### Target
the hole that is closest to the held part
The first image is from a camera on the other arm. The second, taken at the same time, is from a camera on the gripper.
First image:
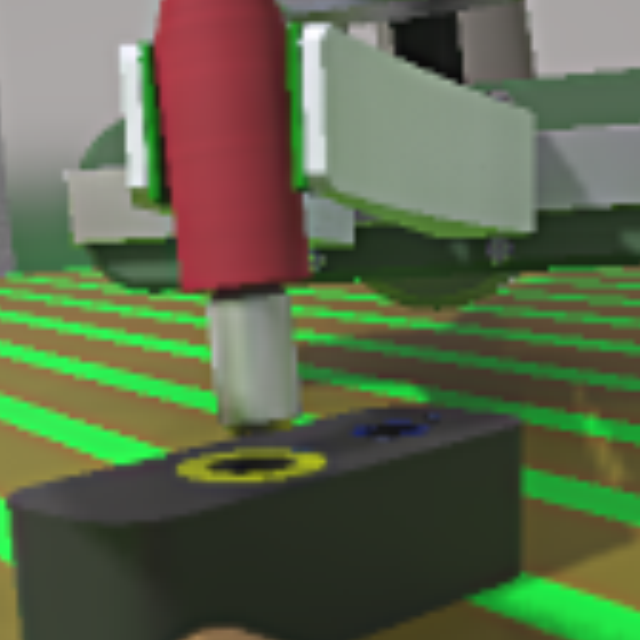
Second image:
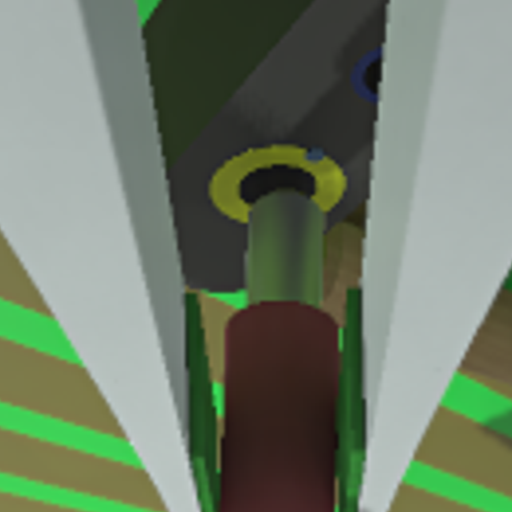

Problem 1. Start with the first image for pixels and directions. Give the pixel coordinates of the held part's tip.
(261, 431)
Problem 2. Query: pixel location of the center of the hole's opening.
(251, 465)
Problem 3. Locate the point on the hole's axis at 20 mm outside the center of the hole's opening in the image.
(239, 255)
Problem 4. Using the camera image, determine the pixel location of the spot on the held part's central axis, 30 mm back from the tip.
(228, 114)
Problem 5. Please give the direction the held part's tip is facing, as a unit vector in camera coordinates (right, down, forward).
[0.11, 0.98, 0.17]
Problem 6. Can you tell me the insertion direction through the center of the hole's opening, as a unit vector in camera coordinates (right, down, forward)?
[0.06, 0.96, 0.29]
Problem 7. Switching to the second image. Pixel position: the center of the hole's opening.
(277, 188)
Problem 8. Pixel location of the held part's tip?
(286, 207)
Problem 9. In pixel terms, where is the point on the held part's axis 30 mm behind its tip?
(278, 480)
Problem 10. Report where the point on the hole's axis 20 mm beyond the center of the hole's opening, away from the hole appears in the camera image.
(286, 375)
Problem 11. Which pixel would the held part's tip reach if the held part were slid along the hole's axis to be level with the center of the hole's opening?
(285, 178)
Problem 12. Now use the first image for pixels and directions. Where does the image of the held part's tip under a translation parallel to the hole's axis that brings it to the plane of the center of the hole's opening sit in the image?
(263, 461)
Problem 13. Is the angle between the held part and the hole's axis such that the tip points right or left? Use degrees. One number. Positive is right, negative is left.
3
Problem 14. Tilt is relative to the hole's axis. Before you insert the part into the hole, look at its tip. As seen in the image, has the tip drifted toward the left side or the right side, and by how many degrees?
The right side, 3 degrees
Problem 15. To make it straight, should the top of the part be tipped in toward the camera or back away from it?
It should be tipped 7 degrees in toward the camera.
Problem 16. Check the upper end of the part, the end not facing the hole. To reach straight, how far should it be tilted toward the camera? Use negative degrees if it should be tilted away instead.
7°
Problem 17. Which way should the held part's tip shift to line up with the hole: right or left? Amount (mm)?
Left, 1.2 mm
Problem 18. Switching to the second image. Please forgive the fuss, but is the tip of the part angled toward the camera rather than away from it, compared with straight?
No
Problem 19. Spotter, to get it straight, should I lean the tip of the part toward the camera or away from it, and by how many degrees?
Toward the camera, 6°
